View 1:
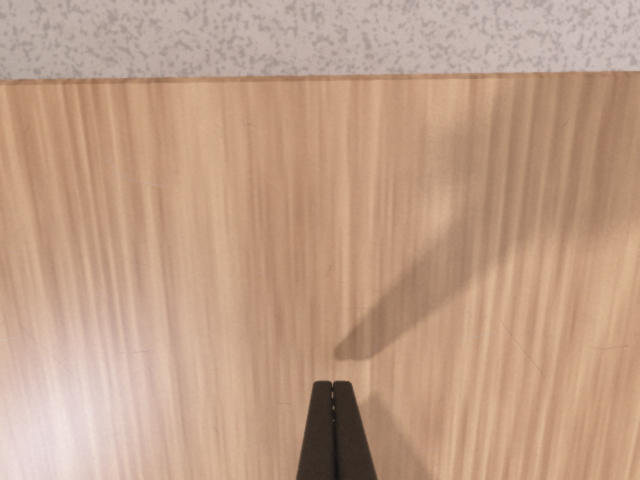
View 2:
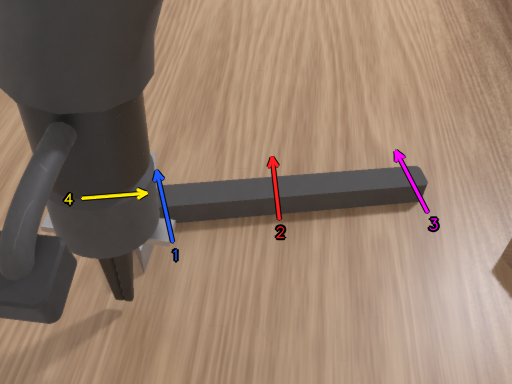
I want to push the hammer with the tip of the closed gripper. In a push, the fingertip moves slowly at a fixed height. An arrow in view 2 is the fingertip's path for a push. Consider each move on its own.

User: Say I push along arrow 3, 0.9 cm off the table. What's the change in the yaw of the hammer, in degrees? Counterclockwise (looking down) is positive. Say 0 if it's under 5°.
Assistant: 16

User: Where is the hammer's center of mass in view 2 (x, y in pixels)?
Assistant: [160, 199]

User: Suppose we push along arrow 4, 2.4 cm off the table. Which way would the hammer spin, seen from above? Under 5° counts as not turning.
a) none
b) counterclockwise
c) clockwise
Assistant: a
